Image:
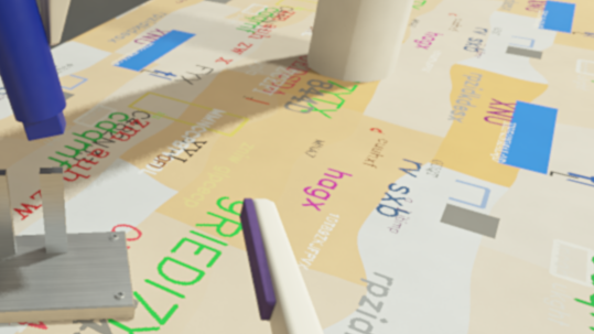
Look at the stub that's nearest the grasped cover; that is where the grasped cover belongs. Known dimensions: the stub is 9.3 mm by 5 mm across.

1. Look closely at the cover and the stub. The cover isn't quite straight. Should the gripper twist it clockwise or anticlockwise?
anticlockwise
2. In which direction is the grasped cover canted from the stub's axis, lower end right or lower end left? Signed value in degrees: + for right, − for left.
12.4
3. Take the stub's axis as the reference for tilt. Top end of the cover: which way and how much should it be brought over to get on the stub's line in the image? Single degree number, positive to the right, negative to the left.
12.4°
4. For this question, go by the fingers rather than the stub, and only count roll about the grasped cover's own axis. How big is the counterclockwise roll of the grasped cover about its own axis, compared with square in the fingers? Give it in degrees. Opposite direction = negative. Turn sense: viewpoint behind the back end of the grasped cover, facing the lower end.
-24.7
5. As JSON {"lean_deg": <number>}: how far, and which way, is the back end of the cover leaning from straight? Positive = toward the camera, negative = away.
{"lean_deg": -5.0}
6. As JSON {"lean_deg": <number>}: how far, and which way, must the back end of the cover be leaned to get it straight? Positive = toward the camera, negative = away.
{"lean_deg": 5.0}
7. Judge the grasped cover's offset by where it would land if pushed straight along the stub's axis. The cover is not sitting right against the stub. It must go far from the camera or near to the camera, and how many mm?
Far from the camera, by 2 mm.
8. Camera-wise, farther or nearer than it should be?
Nearer
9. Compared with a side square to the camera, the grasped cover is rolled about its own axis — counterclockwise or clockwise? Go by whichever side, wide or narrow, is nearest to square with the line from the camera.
clockwise
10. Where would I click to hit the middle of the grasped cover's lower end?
[47, 132]
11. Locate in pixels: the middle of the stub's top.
[51, 170]
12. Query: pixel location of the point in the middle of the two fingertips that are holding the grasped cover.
[15, 46]
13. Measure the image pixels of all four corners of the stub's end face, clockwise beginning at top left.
[39, 167], [62, 166], [62, 173], [39, 174]
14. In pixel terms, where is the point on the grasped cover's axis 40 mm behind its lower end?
[14, 30]
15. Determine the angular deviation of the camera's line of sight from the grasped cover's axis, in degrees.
67.3°
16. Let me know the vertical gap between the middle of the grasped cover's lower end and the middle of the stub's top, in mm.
19 mm
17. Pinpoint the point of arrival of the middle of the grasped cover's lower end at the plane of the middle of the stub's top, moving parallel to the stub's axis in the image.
[50, 173]
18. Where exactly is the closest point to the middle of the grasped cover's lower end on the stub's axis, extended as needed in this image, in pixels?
[47, 129]
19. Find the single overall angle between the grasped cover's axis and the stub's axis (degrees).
13.4°
